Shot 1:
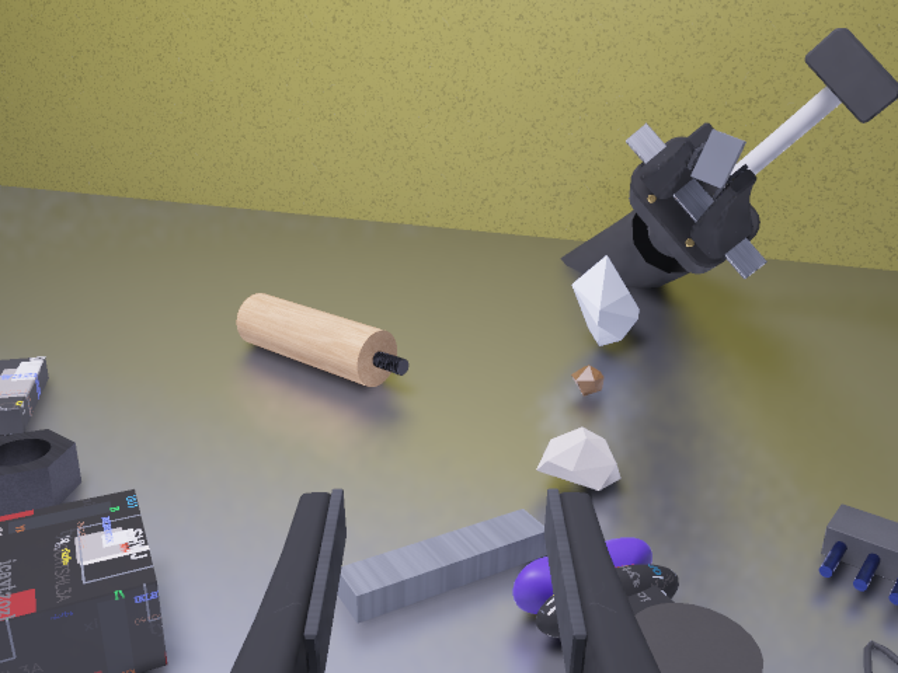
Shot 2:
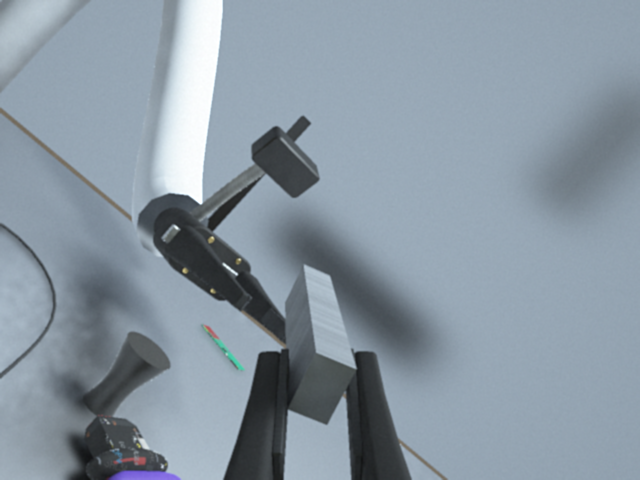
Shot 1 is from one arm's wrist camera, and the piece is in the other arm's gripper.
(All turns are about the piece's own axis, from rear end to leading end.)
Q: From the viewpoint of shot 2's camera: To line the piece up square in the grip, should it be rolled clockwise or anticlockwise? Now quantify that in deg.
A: 25° anticlockwise
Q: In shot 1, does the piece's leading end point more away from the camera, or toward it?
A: Toward
